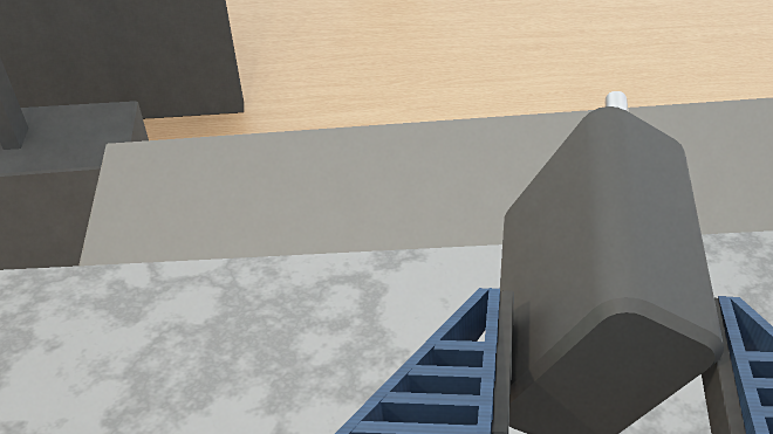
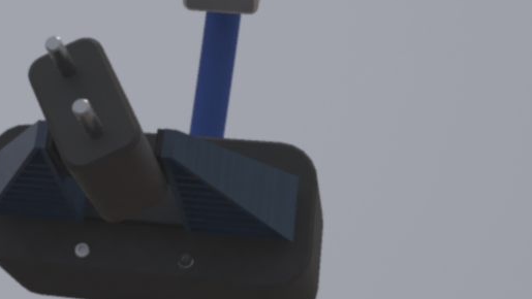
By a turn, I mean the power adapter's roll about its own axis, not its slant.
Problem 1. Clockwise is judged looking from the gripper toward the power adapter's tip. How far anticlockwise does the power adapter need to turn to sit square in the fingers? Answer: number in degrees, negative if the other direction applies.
31
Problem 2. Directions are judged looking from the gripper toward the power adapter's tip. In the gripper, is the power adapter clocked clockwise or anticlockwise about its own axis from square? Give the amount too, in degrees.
Clockwise, 31°
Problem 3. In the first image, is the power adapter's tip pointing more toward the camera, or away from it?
Away
